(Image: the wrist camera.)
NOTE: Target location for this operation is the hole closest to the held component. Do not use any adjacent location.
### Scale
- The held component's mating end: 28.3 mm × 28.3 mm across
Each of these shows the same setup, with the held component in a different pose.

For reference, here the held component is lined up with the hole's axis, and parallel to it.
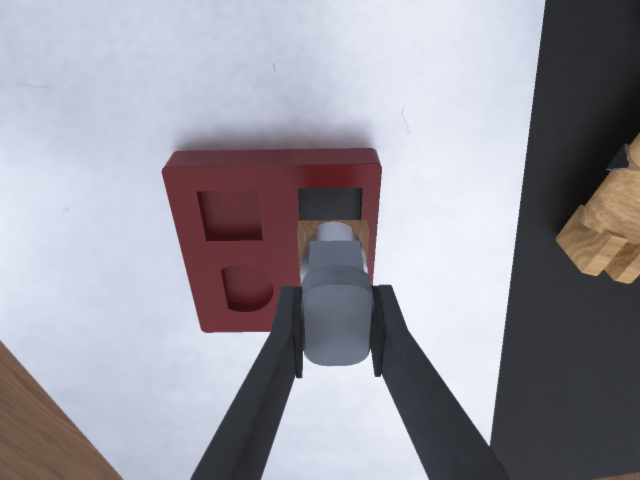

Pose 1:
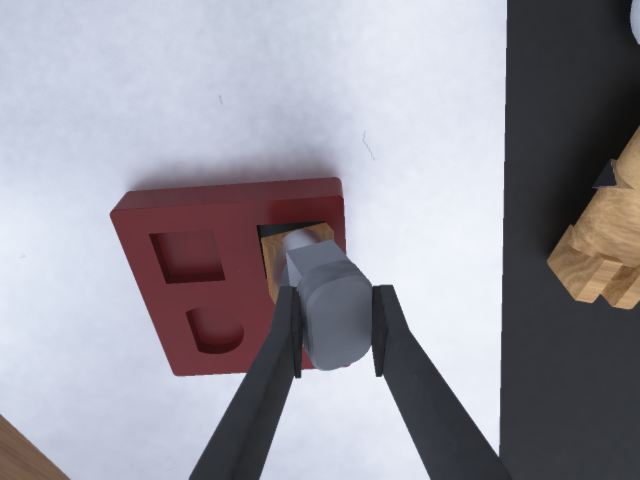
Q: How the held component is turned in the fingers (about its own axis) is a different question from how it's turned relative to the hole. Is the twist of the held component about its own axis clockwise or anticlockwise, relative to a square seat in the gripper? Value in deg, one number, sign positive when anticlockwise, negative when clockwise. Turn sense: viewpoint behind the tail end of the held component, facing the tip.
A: 3.0
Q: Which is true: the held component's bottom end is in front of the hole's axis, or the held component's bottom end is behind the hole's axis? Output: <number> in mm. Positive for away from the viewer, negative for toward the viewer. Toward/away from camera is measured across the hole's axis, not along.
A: -2
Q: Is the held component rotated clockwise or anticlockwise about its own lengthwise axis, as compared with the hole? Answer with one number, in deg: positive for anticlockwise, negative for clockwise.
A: -1.2
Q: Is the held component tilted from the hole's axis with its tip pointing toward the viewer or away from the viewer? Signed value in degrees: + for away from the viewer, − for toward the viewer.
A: 6.1
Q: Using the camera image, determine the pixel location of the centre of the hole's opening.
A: x=294, y=251

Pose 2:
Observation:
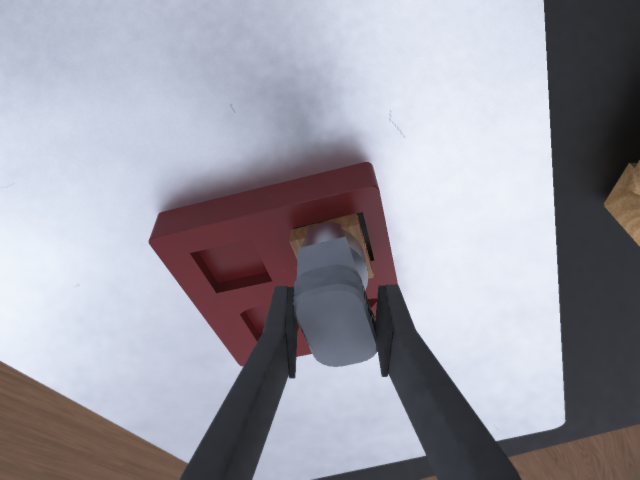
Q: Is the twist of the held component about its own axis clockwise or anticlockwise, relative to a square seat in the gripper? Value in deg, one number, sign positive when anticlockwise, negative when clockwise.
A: 16.0
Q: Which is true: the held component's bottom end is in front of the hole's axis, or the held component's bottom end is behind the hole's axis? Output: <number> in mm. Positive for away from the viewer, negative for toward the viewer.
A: -1
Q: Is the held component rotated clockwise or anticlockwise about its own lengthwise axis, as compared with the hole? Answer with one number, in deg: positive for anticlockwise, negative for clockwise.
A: 2.1
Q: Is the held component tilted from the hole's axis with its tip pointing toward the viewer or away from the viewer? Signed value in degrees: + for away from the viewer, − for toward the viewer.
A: 7.8
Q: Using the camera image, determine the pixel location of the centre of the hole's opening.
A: x=335, y=244

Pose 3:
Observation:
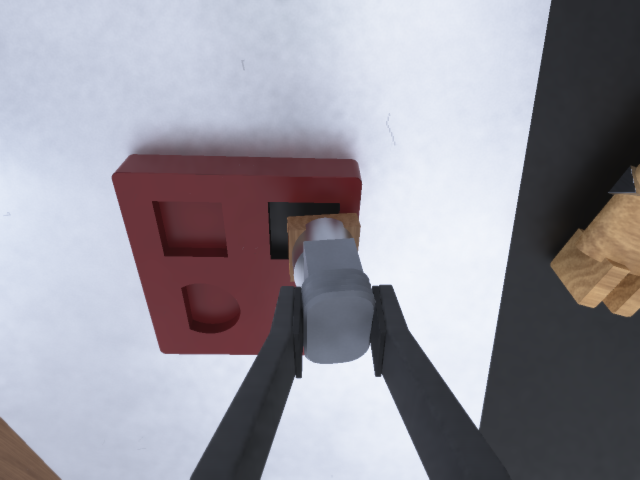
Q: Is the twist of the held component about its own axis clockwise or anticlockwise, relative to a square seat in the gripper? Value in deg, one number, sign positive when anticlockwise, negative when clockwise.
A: -1.7
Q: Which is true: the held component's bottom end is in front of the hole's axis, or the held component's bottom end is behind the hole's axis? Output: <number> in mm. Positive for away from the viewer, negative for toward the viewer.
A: 1
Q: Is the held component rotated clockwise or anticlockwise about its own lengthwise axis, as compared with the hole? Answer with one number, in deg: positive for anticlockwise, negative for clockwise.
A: 0.9
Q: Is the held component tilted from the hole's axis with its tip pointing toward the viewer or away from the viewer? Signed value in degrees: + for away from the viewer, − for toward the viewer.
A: -5.6
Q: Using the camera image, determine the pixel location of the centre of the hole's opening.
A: x=303, y=232

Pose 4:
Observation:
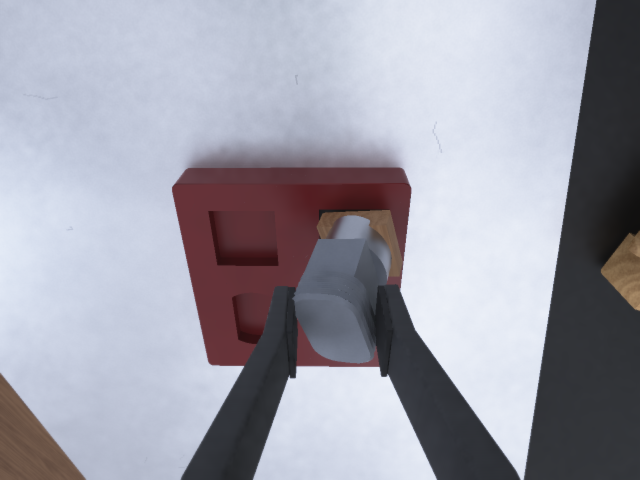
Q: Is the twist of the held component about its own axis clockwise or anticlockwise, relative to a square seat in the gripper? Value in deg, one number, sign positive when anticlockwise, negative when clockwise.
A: 17.1
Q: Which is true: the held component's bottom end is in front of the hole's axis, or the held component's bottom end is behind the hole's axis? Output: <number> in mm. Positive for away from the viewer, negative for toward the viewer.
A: -5
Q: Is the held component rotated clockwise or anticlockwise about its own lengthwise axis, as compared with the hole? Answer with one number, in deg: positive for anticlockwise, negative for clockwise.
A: 14.7
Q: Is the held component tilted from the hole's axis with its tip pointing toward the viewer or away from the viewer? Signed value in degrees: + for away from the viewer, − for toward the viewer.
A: -12.3
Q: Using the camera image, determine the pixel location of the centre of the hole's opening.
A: x=353, y=239

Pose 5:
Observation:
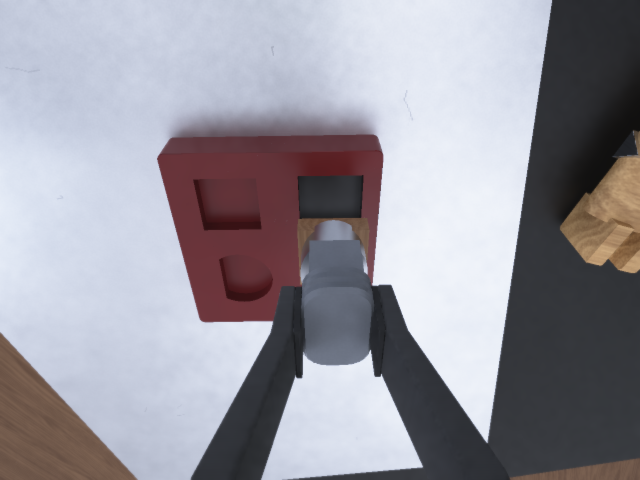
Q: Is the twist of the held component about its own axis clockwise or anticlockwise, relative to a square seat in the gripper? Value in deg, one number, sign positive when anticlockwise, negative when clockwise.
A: 0.0
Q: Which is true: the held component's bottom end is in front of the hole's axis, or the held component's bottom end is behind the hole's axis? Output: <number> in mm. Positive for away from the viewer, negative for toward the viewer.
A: 5
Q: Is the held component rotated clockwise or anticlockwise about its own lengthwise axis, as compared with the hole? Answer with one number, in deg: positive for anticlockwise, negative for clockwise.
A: 0.0
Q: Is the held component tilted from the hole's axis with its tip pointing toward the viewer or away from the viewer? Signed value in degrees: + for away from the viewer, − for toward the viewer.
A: 0.0
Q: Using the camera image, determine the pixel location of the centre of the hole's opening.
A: x=330, y=203

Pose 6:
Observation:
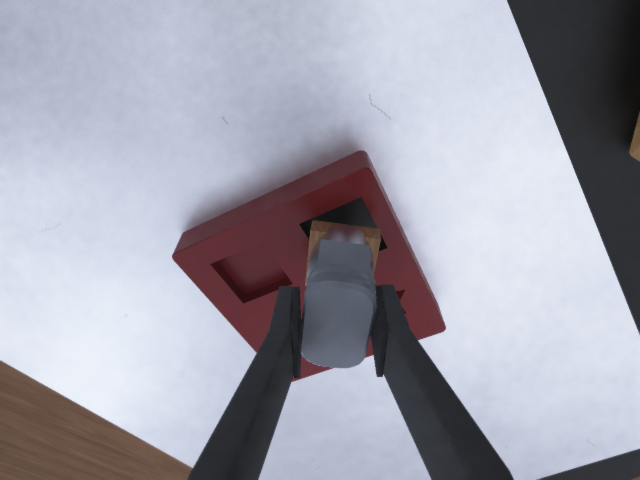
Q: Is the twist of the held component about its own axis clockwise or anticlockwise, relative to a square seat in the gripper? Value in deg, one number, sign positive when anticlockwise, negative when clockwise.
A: -6.2
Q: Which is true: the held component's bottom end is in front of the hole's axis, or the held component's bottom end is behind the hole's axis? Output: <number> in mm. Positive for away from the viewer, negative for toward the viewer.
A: 3
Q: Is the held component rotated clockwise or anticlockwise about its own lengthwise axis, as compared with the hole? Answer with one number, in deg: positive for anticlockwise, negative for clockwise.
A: -32.1
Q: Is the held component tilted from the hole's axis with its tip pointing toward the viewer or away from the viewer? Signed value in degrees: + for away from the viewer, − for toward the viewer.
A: 4.0
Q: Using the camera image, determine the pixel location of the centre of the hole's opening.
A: x=344, y=236

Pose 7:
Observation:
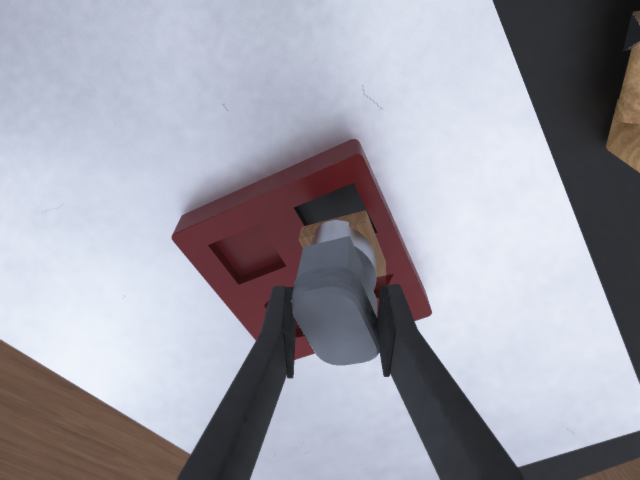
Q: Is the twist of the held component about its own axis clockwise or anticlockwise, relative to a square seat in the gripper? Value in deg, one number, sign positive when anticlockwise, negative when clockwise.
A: 21.0
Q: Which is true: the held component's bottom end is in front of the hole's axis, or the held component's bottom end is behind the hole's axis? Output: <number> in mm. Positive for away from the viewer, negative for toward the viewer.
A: -1
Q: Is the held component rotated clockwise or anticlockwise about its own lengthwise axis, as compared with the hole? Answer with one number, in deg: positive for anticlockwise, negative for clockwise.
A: -3.8
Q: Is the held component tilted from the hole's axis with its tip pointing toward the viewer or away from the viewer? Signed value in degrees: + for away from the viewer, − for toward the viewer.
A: -2.2
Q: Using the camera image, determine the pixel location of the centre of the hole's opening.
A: x=336, y=220
